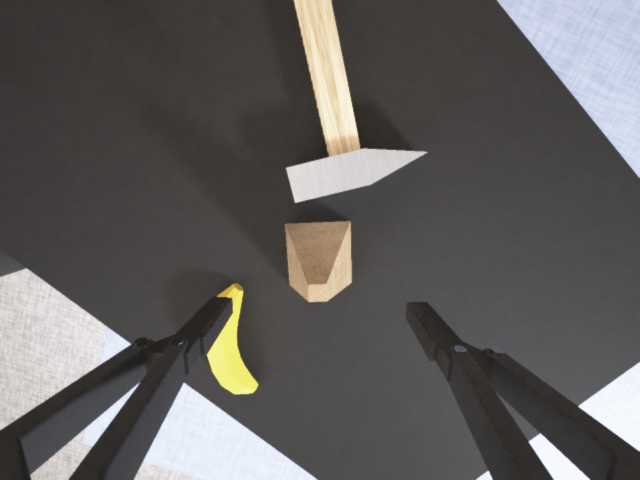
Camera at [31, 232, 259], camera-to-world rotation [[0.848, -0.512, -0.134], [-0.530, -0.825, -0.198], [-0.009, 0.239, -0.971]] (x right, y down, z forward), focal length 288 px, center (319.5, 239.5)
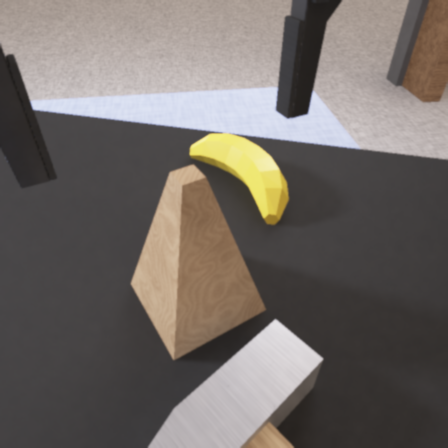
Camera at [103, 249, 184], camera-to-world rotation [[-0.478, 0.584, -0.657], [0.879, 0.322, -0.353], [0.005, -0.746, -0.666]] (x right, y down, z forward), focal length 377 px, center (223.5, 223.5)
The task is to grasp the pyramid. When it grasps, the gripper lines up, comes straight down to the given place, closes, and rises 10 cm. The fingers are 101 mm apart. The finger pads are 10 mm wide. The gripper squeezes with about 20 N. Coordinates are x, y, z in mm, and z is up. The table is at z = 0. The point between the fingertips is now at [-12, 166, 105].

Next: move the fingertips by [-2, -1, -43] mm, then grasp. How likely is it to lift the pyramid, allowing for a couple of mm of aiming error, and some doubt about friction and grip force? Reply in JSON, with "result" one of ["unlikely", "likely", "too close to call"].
{"result": "likely"}

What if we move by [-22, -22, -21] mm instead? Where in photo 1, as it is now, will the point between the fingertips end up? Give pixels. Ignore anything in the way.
[309, 333]

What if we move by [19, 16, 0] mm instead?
[332, 268]

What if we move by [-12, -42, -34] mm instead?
[337, 337]

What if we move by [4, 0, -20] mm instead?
[325, 290]
